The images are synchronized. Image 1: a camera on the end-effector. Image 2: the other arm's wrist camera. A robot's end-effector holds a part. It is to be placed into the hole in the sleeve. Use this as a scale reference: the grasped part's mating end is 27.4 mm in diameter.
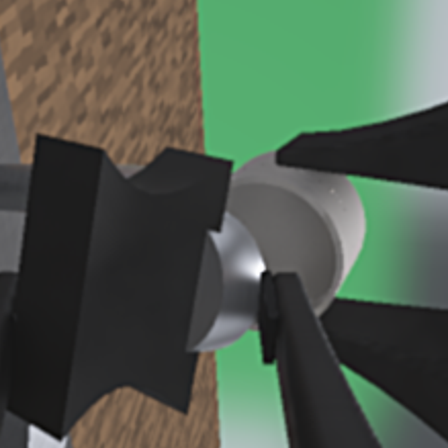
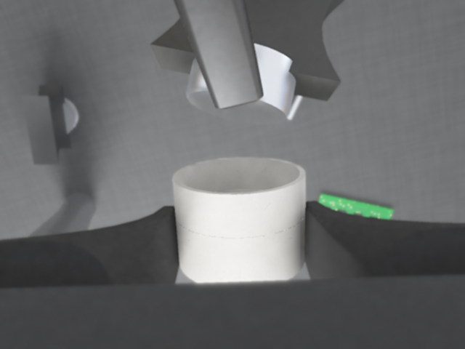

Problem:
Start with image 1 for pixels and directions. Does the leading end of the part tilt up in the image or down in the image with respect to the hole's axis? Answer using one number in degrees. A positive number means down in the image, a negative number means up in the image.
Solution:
+14

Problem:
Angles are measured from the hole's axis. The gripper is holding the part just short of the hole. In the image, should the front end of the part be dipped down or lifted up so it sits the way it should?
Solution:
up

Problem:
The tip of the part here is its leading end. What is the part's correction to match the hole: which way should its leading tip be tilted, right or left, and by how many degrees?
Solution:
Left, 23 degrees

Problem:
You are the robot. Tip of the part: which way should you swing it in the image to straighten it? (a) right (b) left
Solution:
b
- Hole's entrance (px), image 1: (260, 257)
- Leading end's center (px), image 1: (210, 279)
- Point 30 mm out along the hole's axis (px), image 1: (213, 312)
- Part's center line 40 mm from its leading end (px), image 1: (49, 287)
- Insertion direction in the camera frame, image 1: [0.40, -0.37, 0.84]
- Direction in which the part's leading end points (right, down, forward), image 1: [0.71, -0.05, 0.70]
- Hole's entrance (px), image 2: (238, 173)
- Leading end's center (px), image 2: (236, 109)
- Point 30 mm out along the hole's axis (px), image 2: (234, 52)
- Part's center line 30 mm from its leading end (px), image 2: (259, 1)
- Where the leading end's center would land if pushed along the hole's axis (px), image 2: (238, 167)
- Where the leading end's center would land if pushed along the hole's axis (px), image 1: (234, 253)
